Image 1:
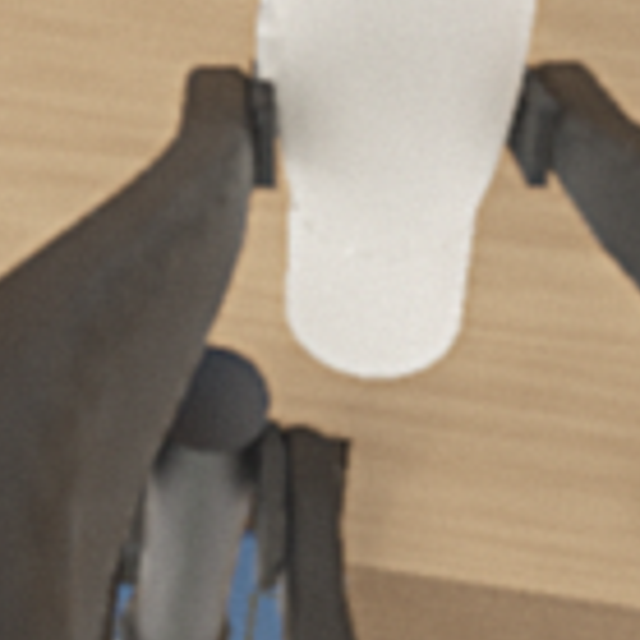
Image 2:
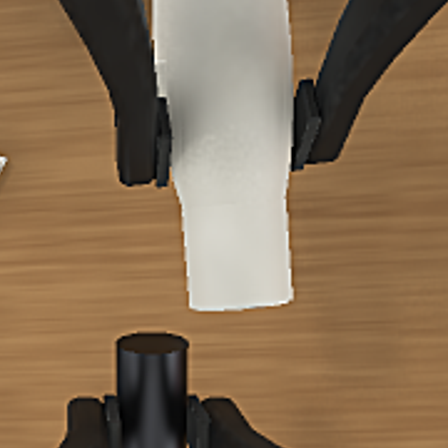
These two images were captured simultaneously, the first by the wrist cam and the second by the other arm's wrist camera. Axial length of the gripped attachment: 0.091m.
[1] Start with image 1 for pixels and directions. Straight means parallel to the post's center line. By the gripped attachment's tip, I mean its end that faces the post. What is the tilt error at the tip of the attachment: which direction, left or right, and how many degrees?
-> Right, 7°
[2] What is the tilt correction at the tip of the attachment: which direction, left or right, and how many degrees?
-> Left, 7°
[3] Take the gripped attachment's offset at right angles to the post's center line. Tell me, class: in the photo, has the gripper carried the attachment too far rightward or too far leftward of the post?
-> It has carried it too far rightward.
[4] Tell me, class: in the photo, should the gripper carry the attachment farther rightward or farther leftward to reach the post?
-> It should carry it farther leftward.
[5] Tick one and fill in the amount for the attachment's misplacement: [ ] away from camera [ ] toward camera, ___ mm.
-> Away from camera, 11.2 mm
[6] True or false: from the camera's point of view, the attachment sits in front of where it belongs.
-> False
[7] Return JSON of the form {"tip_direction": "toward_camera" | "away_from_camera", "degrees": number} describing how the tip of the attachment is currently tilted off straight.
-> {"tip_direction": "toward_camera", "degrees": 10}
